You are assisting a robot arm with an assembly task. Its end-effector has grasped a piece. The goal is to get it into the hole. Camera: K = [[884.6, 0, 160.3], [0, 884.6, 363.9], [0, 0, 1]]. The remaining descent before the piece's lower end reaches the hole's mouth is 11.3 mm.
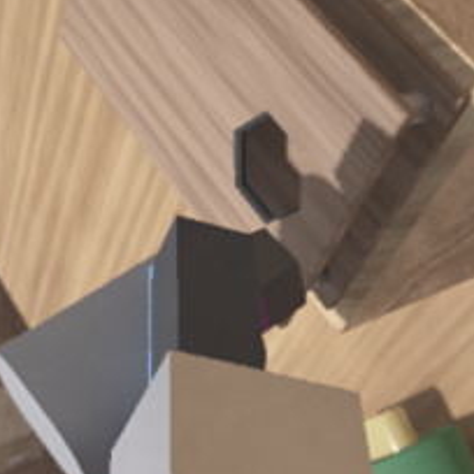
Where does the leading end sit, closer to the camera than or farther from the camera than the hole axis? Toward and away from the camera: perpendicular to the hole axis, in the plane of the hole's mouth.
Closer
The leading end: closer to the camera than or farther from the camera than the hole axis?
Closer
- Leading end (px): [276, 268]
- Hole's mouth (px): [266, 169]
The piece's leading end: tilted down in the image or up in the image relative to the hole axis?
Up
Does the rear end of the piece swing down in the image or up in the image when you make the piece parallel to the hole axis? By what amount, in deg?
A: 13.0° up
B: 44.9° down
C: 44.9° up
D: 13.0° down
A
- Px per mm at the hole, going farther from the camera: 3.7
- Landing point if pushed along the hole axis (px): [327, 249]
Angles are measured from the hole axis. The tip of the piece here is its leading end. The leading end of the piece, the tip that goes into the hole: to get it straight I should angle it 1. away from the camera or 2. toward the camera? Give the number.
1
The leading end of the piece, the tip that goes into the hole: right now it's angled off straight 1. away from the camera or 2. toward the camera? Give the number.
2
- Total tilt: 16.1°
